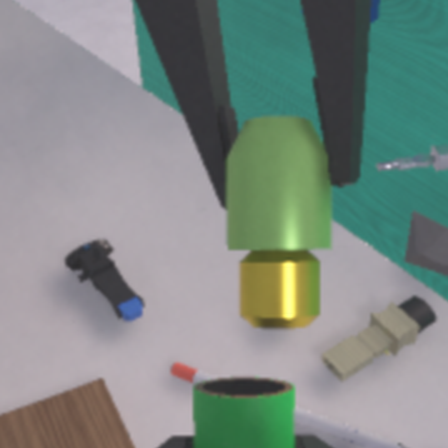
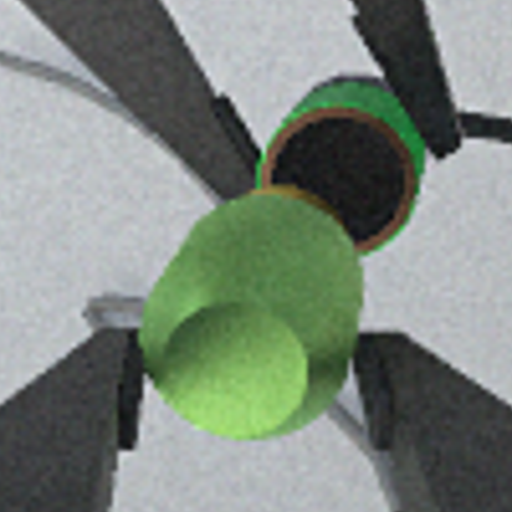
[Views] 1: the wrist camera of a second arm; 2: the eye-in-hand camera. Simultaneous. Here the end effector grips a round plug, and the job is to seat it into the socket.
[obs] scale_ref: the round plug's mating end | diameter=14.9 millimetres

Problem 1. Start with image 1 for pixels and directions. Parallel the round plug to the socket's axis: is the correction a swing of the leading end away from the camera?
yes

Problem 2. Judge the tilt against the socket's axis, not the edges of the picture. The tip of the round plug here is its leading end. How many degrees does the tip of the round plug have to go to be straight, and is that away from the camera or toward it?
2.3°, away from the camera

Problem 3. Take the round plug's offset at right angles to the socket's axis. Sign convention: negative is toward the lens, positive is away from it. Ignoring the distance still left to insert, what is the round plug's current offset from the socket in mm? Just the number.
2.1

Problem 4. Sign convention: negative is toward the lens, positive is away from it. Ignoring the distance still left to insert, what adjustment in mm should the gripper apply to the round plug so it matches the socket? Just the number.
-2.1
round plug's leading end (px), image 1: (280, 326)
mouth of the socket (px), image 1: (244, 386)
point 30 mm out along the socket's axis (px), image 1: (244, 221)
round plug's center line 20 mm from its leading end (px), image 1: (279, 216)
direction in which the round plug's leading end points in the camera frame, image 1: [0.01, 1.00, -0.08]
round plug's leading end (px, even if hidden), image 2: (283, 247)
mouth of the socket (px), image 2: (338, 182)
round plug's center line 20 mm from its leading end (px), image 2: (260, 305)
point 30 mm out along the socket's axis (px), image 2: (305, 249)
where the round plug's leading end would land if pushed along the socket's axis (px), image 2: (296, 223)
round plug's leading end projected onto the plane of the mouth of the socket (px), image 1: (279, 384)
